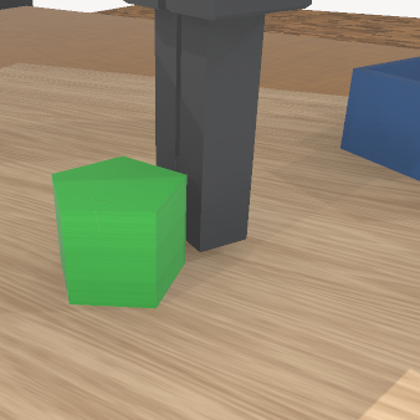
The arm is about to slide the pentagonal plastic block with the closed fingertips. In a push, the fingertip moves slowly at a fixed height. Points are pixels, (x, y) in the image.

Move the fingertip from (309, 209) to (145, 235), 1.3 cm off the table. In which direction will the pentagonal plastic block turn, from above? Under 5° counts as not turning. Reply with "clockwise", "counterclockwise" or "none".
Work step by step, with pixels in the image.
In the image, it goes mostly left.
The center of mass is at (117, 230). Projected to the push's height, it's at (117, 238).
The push's line passes through the center of mass.
Pushing left, through the center of mass, slides it with almost no turn.
Answer: none
